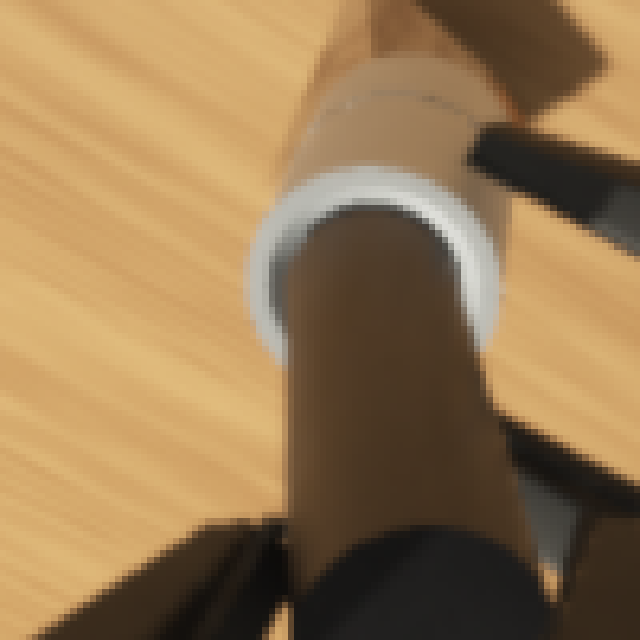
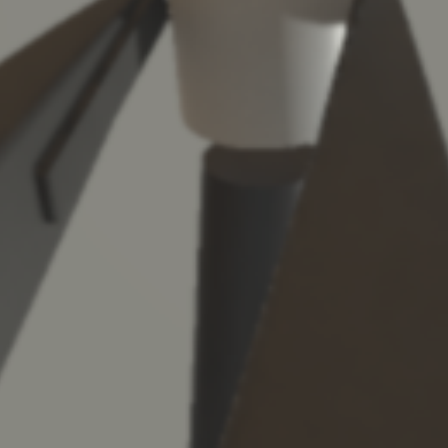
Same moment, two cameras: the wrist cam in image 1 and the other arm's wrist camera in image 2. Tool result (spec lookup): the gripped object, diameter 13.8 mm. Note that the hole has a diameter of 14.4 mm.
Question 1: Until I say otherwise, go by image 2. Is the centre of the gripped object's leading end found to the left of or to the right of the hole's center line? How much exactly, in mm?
2 mm left

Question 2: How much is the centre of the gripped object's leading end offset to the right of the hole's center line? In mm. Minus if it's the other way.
-2

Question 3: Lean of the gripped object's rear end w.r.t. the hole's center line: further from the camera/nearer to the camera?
Nearer

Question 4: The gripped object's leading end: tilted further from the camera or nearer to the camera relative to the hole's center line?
Further

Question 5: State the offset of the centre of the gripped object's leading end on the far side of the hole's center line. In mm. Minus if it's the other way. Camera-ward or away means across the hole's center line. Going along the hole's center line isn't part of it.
1

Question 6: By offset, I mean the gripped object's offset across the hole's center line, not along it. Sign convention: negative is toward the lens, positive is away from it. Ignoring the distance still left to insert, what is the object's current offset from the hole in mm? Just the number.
1
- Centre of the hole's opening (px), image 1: (374, 288)
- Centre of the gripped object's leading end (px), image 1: (372, 293)
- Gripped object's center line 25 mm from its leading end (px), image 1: (386, 387)
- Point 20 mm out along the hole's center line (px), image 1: (350, 369)
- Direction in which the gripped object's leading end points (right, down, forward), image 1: [-0.25, -0.30, 0.92]
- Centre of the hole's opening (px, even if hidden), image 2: (276, 100)
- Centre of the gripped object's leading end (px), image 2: (262, 158)
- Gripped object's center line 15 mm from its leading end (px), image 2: (256, 274)
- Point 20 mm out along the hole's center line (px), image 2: (286, 251)
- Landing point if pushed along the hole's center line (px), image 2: (258, 98)
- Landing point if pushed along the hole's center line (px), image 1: (381, 265)

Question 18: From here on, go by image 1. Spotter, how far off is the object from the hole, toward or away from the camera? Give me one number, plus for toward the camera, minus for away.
+2 mm

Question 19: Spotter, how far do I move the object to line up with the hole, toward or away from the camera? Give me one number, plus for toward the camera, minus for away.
-2 mm
